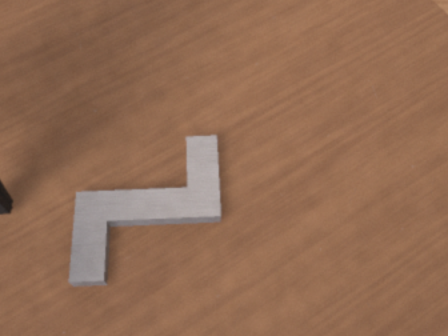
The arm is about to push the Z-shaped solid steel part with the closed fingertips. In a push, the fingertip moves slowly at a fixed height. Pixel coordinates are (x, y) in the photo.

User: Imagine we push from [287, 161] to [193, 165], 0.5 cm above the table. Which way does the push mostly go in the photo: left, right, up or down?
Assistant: left

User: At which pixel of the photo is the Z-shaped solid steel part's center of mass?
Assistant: [148, 207]

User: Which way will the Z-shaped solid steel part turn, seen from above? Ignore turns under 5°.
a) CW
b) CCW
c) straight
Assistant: b
